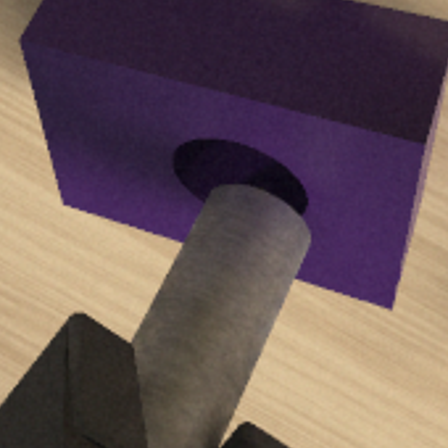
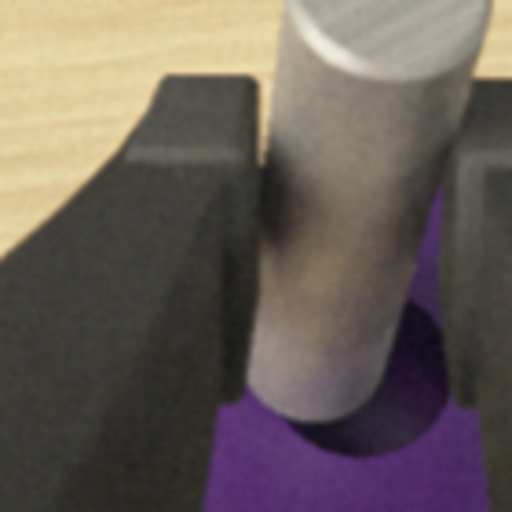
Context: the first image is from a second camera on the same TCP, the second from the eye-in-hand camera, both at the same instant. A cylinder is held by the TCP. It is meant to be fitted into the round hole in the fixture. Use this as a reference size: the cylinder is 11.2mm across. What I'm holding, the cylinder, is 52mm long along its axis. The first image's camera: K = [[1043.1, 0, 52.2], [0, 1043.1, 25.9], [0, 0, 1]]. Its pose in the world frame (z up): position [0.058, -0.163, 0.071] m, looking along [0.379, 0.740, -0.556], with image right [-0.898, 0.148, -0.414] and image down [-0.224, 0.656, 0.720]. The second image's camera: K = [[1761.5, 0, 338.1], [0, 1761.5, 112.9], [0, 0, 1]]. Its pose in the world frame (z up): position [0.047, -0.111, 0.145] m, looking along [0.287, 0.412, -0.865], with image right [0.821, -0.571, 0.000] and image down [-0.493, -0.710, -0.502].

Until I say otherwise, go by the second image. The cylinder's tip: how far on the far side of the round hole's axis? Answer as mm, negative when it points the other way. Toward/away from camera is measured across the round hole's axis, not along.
0.5
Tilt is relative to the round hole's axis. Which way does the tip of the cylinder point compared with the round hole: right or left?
Left
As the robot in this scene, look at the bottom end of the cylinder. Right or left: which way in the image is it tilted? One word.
left
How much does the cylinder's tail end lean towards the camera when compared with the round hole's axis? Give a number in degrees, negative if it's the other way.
0.2
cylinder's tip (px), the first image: (260, 216)
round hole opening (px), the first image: (238, 182)
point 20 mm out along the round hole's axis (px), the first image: (170, 355)
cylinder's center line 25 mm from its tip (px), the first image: (155, 429)
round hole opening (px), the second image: (360, 369)
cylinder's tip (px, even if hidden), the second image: (311, 355)
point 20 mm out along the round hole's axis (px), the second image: (363, 260)
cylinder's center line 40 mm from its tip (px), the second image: (367, 96)
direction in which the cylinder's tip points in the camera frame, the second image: [-0.09, 0.50, 0.86]
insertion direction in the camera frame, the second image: [0.00, 0.50, 0.86]
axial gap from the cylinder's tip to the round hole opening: 1.6 mm
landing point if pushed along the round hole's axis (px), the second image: (312, 363)
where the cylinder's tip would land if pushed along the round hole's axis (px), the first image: (264, 203)
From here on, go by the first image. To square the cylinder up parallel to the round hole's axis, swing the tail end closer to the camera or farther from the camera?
farther
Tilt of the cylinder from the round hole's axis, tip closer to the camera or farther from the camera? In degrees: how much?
farther, 2.3°
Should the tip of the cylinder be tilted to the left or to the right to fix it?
The tip should be tilted to the left.
